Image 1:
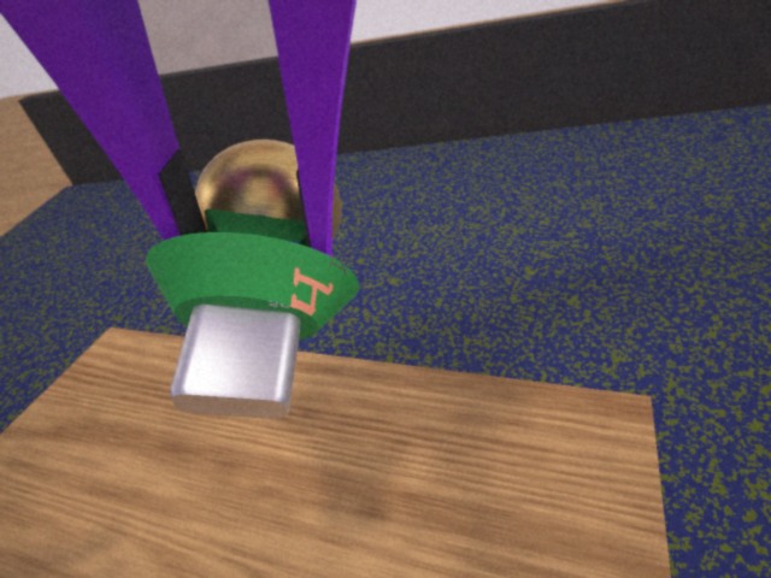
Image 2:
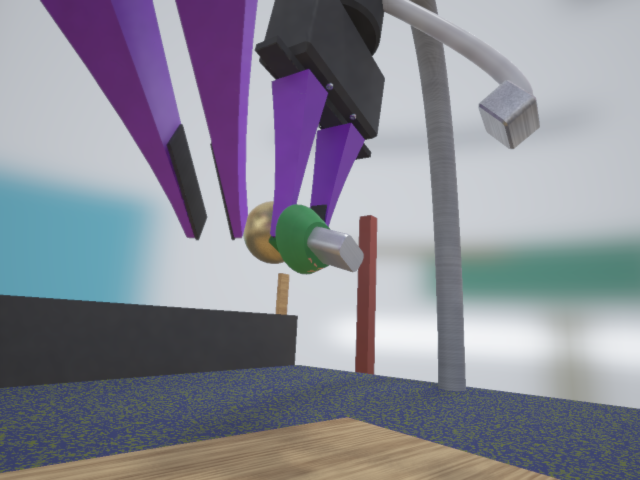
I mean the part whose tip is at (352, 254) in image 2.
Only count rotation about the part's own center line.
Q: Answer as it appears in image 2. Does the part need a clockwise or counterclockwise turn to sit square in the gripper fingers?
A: Counterclockwise

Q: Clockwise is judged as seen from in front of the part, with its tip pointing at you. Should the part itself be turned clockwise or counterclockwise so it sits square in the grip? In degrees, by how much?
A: Counterclockwise, 12°

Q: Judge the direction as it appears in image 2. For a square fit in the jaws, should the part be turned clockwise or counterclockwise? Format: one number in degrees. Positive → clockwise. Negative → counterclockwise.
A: -12

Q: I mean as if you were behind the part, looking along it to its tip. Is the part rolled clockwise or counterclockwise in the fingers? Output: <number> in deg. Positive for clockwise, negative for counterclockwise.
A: -12

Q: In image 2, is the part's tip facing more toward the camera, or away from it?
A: Toward
